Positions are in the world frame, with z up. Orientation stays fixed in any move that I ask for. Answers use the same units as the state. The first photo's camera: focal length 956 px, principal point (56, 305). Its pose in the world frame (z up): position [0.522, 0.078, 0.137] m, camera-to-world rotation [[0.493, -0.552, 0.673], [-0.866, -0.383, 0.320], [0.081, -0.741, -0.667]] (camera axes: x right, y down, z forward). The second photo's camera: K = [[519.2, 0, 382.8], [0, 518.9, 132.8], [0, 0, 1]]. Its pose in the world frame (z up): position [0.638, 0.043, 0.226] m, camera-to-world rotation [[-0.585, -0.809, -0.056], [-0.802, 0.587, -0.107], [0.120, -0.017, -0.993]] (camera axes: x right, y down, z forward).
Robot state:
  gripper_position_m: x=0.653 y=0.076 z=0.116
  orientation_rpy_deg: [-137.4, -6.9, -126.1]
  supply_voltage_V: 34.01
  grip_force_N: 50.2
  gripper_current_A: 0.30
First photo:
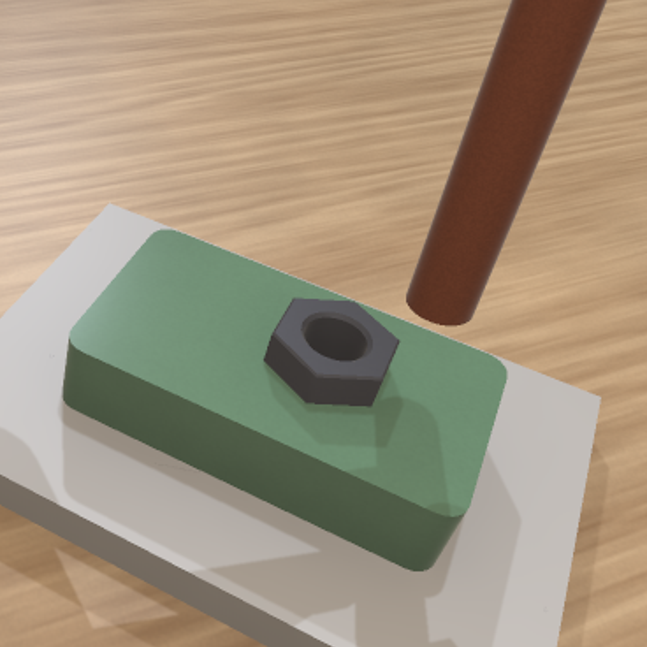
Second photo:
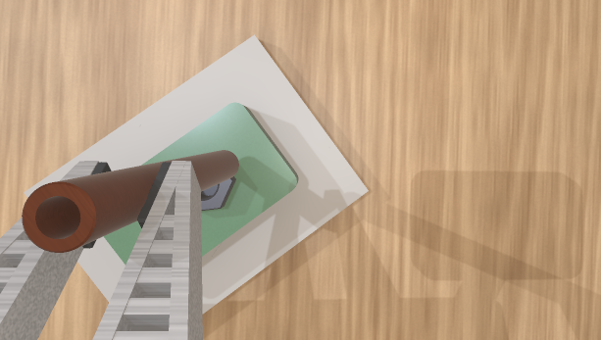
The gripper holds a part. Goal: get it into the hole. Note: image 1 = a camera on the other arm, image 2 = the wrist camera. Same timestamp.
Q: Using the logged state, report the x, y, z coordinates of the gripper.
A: x=0.653 y=0.076 z=0.116
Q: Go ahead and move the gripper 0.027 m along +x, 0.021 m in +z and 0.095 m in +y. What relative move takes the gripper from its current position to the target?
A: x=0.027 y=0.095 z=0.021
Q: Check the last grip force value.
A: 50.2 N
